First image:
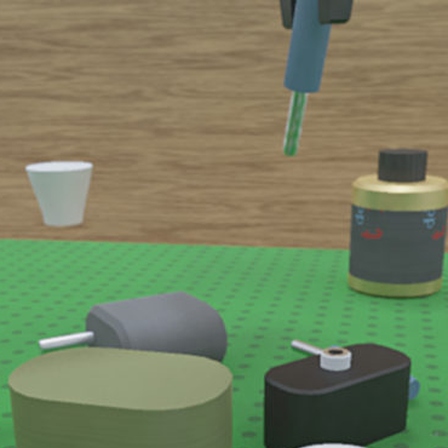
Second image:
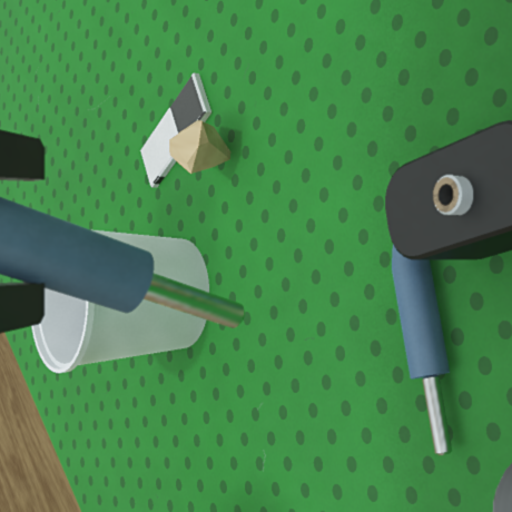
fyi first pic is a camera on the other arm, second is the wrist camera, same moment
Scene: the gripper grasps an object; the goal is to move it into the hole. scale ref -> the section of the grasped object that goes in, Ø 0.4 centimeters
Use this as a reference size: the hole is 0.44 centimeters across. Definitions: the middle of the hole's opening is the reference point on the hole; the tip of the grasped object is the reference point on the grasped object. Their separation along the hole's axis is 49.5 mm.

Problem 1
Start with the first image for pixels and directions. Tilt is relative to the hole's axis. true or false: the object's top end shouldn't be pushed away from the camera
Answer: false

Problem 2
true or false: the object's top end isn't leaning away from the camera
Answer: true

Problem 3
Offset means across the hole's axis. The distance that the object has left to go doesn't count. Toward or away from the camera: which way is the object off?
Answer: Away from the camera

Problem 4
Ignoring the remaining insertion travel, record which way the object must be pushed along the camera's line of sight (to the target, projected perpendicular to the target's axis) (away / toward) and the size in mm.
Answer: Toward, 17.0 mm

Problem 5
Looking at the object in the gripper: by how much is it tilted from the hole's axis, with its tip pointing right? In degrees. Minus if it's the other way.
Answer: -9

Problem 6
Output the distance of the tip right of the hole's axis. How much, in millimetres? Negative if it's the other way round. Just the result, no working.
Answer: -13.8

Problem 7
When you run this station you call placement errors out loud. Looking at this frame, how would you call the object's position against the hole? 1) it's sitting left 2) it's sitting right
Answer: 1
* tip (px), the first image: [289, 154]
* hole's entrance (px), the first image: [335, 352]
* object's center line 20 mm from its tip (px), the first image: [302, 78]
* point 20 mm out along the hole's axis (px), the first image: [338, 279]
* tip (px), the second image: [239, 316]
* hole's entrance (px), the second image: [445, 194]
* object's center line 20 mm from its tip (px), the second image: [123, 277]
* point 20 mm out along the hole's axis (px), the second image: [369, 189]
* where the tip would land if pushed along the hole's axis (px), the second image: [458, 305]
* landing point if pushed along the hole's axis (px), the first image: [286, 330]
